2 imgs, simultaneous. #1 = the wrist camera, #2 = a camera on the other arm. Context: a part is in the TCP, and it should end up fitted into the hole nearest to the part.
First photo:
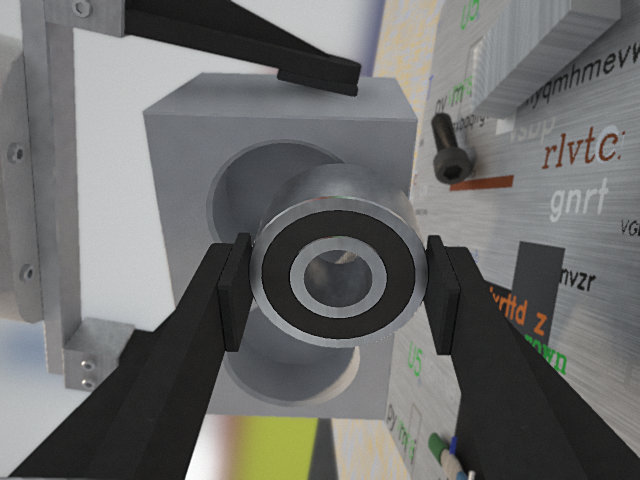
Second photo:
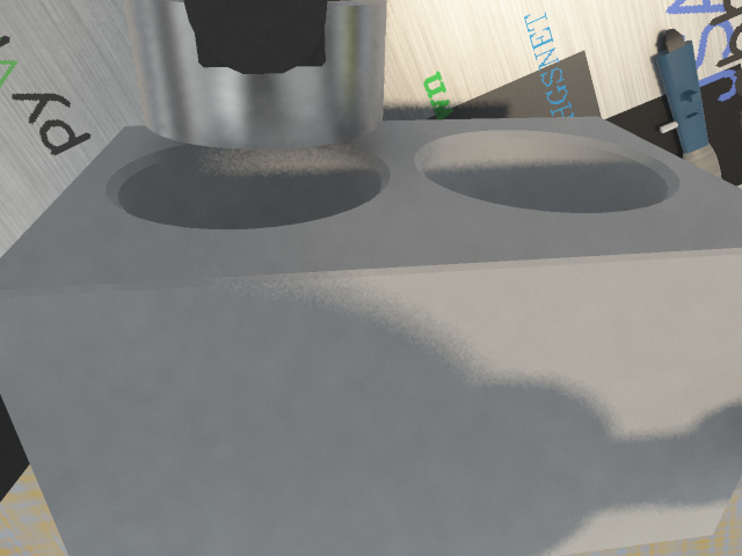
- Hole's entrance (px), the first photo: [287, 219]
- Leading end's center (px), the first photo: [339, 238]
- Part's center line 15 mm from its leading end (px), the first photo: [338, 276]
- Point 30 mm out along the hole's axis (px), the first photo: [269, 296]
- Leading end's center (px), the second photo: [267, 114]
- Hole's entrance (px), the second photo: [254, 172]
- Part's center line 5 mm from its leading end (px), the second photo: [265, 79]
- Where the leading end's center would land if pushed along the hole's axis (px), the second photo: [270, 147]
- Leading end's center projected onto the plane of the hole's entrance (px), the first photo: [339, 228]
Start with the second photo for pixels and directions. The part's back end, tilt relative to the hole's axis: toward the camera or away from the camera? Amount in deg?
Toward, 1°
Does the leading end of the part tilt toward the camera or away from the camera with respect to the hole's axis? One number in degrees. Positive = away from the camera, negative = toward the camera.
1
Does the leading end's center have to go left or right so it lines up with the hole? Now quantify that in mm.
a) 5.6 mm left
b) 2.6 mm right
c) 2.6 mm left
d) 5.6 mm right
c
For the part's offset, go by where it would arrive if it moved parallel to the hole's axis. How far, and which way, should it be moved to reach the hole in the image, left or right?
2.6 mm left
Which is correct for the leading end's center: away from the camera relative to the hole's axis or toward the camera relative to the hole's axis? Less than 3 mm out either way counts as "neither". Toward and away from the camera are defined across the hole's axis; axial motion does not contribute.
Away
